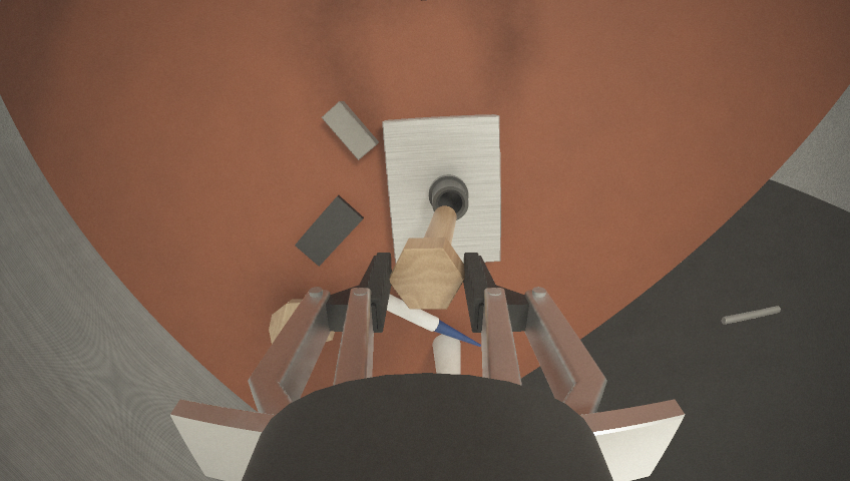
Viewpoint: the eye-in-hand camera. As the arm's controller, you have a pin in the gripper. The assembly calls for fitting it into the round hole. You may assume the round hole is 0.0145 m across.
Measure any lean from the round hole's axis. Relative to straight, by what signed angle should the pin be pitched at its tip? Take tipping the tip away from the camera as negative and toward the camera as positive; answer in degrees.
+2°
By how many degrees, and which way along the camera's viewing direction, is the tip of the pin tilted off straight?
2° away from the camera
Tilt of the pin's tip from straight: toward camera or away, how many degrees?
Away, 2°
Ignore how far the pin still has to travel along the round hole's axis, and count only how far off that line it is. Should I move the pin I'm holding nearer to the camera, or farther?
I should move it nearer.
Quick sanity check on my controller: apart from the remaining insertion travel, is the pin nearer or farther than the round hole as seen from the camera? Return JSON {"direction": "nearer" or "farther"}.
{"direction": "farther"}
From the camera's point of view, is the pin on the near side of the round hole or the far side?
The far side.
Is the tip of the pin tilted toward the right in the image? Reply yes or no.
yes
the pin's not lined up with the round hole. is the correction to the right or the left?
to the right
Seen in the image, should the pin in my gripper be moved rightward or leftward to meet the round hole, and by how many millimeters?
Rightward, 5 mm
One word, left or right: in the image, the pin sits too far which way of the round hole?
left
